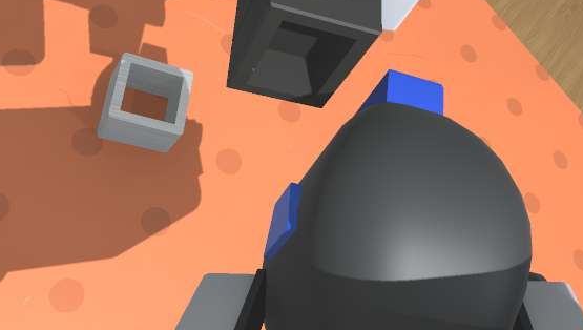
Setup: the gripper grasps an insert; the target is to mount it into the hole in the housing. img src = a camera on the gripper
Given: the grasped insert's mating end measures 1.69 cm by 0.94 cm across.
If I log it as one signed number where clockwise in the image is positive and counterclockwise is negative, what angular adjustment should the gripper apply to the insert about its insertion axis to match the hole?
3°

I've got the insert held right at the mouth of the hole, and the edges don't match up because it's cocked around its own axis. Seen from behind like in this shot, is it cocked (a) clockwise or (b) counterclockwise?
b

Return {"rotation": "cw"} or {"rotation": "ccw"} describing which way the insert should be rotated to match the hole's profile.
{"rotation": "cw"}

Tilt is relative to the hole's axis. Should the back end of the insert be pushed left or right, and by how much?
Right, 4°

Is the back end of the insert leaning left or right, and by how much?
Left, 4°

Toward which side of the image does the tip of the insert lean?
Right

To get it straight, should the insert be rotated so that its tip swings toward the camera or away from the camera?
Toward the camera

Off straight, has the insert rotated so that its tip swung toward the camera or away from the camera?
Away from the camera

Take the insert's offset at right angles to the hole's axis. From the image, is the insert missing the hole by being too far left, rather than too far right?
No

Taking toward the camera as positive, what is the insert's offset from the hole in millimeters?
-7.5 mm

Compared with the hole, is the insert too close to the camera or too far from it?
Too far

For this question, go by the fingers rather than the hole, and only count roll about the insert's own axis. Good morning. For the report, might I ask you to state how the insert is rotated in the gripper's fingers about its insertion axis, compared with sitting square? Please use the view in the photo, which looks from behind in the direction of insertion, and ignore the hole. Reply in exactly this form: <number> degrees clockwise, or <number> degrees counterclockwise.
23 degrees clockwise

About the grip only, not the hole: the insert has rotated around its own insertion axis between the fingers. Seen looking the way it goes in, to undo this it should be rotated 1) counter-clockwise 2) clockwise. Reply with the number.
1
